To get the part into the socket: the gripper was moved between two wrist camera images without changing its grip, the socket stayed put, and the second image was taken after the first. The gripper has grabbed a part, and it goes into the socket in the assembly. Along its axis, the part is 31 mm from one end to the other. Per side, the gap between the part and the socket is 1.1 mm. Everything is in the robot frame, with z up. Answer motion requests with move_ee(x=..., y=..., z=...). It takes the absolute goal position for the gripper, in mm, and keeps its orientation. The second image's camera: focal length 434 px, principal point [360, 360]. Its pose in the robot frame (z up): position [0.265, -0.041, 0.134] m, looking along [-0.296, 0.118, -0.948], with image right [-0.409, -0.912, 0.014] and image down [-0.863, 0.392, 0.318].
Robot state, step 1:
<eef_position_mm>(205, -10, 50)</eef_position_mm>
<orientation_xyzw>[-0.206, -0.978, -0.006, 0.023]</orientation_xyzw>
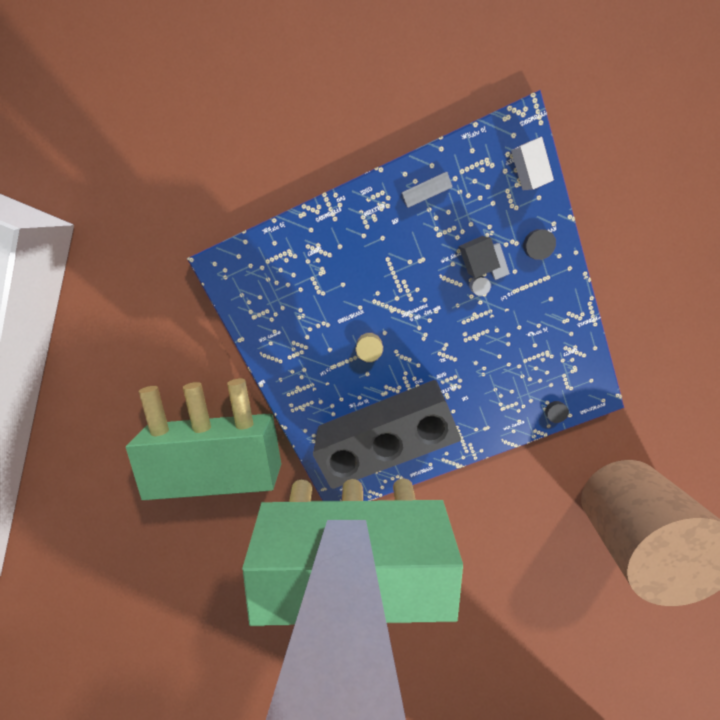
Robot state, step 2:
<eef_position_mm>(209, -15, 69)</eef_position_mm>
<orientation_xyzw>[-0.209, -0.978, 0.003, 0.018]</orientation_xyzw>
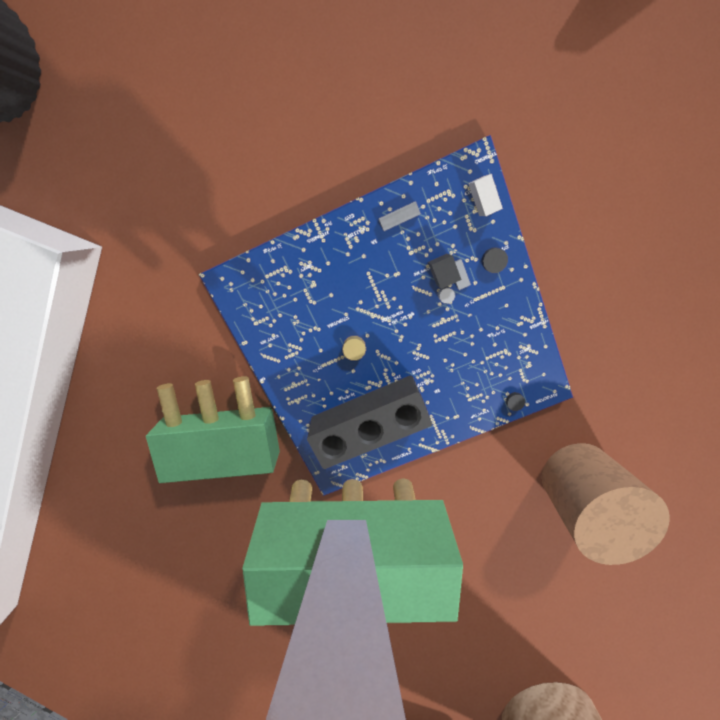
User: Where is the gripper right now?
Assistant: (209, -15, 69)
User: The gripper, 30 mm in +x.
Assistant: move_ee(x=239, y=-15, z=69)
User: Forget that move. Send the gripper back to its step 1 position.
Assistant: move_ee(x=205, y=-10, z=50)
